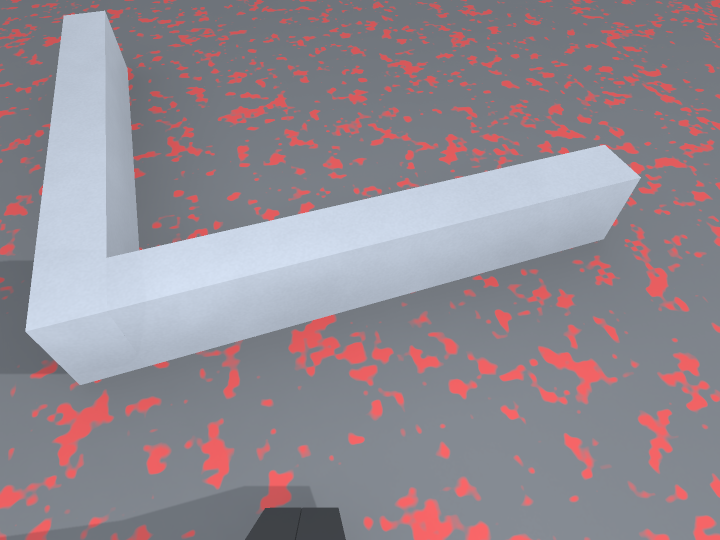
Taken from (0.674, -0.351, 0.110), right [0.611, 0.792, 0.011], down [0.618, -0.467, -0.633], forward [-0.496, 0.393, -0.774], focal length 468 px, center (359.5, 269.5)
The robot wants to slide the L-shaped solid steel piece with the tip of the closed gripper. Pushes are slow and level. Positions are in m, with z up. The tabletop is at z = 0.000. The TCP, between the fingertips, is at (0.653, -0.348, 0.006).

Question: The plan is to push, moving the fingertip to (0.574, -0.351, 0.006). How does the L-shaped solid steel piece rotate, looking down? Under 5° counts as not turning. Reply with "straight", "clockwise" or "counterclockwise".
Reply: clockwise

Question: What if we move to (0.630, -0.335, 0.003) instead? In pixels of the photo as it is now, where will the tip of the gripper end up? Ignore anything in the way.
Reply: (293, 408)

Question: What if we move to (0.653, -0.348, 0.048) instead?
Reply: (275, 461)
